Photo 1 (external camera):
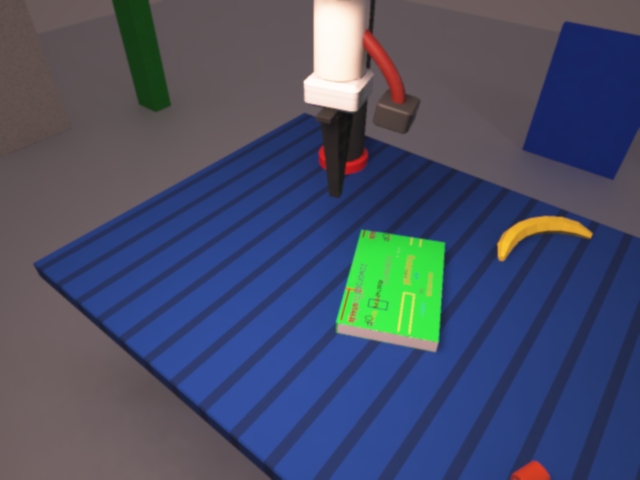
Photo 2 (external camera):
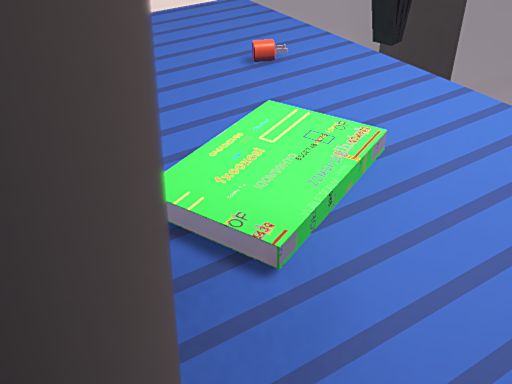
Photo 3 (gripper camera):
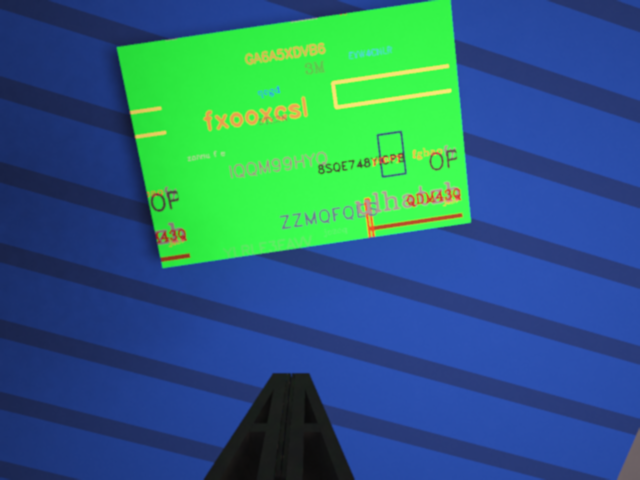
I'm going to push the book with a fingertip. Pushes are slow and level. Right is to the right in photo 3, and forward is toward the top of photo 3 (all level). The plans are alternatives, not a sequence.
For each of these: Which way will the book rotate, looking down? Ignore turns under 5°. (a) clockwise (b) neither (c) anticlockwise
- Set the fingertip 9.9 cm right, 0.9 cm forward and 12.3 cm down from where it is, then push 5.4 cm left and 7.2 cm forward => c
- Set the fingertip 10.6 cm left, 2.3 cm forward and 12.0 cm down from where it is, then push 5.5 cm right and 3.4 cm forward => b
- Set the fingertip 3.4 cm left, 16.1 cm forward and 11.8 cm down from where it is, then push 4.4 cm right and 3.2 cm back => a
